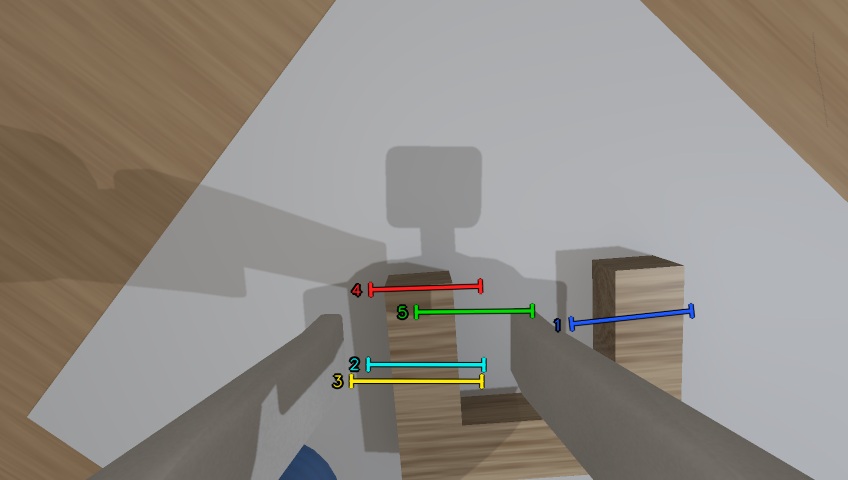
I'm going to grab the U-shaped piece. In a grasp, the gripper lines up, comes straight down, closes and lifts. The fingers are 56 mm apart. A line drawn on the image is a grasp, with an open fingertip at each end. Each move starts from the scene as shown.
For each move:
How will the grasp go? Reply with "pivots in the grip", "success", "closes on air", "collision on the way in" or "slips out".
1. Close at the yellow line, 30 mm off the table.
closes on air
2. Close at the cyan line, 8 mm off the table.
success
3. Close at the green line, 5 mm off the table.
collision on the way in
